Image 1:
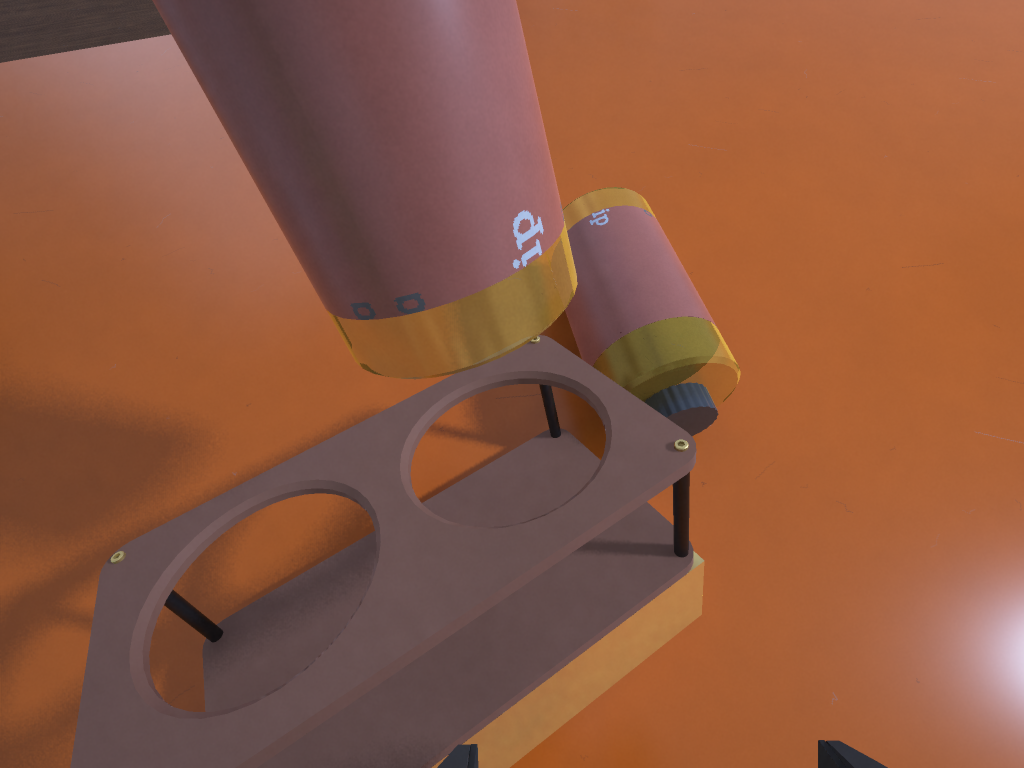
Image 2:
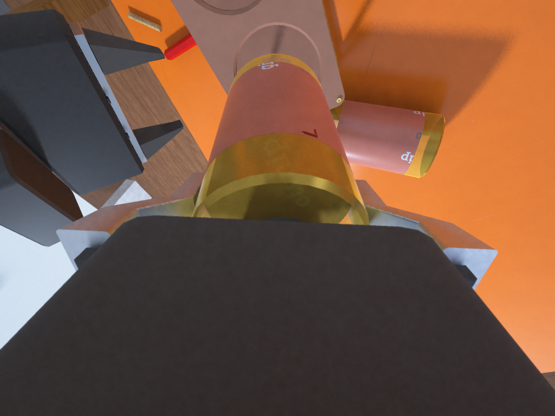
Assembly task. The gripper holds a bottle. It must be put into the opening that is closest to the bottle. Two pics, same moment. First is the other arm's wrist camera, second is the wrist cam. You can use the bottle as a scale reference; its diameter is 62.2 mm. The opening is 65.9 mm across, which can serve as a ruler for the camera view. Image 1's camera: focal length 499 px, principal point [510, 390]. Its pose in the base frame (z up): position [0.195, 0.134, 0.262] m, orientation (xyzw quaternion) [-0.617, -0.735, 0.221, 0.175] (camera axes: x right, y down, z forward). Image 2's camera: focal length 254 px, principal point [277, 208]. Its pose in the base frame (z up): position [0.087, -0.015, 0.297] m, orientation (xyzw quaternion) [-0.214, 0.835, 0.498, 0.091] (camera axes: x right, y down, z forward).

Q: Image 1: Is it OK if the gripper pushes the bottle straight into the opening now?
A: No. Tilt the bottle's rear end 3 deg to the right and 3 deg nearer to the camera, pivoting on its leading end. Then slide it straight in.

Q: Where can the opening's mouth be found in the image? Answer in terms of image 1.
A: [503, 437]

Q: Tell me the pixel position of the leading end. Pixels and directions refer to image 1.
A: [464, 312]

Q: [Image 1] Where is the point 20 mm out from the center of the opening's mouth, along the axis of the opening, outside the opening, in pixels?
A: [488, 390]

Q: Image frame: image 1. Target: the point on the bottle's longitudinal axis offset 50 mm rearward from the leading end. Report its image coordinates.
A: [386, 108]

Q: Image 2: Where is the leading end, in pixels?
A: [276, 105]

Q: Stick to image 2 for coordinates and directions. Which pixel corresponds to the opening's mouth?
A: [277, 75]

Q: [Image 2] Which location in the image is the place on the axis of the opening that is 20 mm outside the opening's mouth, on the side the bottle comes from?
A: [276, 87]

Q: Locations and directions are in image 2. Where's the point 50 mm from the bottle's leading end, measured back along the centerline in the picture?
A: [277, 146]

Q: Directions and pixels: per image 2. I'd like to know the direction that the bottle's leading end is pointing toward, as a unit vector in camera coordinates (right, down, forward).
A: [-0.02, -0.71, 0.70]

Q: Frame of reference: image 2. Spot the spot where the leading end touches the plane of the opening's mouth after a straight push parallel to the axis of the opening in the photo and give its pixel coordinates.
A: [278, 75]

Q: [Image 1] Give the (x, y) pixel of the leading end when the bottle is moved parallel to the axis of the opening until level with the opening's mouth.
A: [503, 436]
